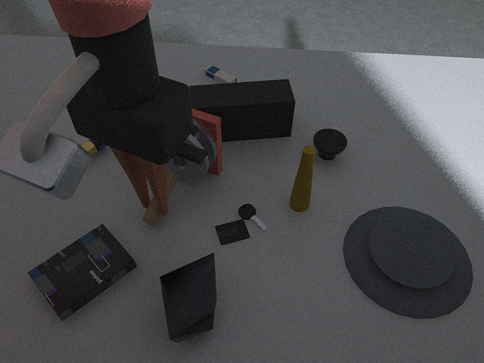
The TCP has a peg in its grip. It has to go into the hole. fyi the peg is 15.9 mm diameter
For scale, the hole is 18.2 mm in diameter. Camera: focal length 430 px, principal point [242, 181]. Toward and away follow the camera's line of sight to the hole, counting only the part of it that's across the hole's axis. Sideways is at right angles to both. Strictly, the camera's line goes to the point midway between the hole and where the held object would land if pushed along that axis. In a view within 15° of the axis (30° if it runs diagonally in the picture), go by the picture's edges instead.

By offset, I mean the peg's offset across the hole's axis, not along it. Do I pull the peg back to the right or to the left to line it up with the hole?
left
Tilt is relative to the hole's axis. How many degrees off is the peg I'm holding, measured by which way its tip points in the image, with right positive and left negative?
-10°
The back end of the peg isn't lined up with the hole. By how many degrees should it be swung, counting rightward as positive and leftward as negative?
-10°
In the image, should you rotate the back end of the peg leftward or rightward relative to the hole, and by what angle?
Leftward, 10°
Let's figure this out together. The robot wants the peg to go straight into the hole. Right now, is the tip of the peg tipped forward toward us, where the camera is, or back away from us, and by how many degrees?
Forward toward us, 17 degrees.
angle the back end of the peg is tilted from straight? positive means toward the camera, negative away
-17°
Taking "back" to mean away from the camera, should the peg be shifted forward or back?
forward
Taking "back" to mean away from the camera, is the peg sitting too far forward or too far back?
too far back
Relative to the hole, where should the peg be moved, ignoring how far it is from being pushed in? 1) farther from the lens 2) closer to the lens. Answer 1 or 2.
2
